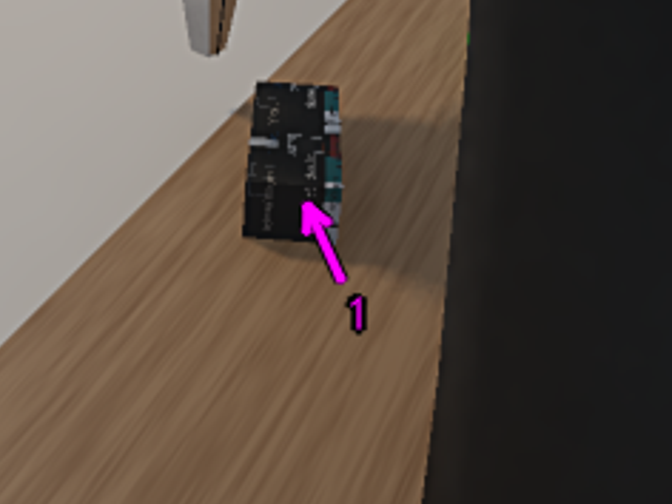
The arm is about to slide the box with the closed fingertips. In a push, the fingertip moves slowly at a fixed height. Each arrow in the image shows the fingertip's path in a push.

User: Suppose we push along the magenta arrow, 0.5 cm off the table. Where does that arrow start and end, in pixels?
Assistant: From [340, 278] to [307, 206]

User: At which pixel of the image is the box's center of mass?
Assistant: [293, 156]

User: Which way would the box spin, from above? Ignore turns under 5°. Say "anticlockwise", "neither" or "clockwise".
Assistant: neither
